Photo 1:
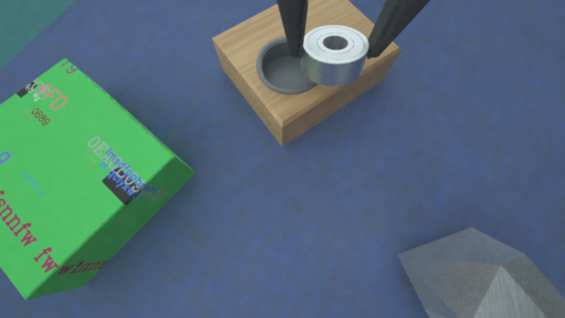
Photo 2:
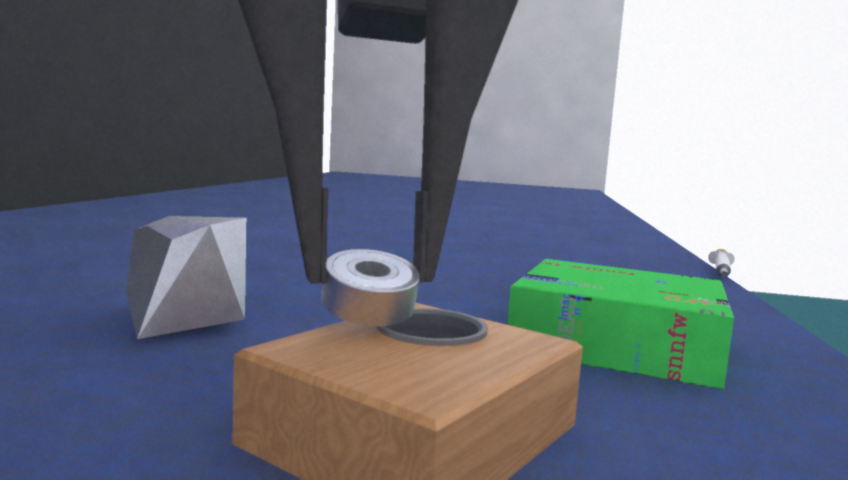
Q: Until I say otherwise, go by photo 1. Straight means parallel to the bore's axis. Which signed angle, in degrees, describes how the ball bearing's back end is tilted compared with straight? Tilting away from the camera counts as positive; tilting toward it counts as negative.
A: +13.8°
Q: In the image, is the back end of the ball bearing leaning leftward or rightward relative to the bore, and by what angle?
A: Leftward, 4.0°
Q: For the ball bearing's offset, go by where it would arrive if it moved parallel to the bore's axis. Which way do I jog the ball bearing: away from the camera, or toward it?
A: away
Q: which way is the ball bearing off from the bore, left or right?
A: right
